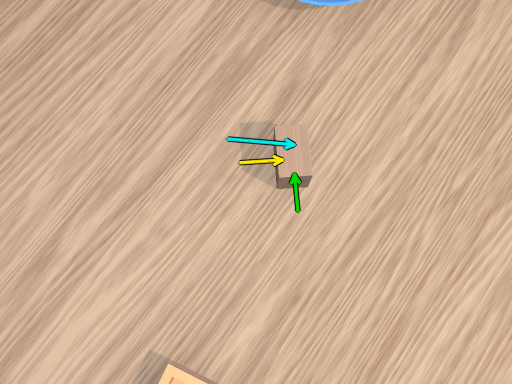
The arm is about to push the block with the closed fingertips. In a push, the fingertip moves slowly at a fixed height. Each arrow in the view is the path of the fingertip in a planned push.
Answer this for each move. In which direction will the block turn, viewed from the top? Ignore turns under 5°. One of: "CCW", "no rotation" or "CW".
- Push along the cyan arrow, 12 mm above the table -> CW
